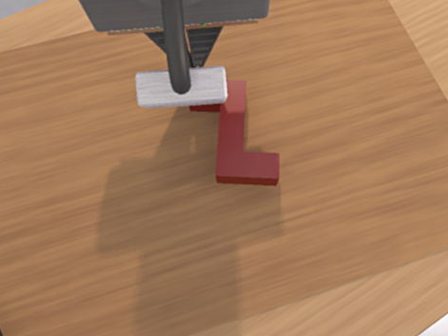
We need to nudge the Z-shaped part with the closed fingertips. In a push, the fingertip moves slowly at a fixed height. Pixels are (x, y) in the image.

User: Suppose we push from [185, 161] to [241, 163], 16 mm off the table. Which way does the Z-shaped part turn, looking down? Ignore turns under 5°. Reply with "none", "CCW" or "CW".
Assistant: CCW
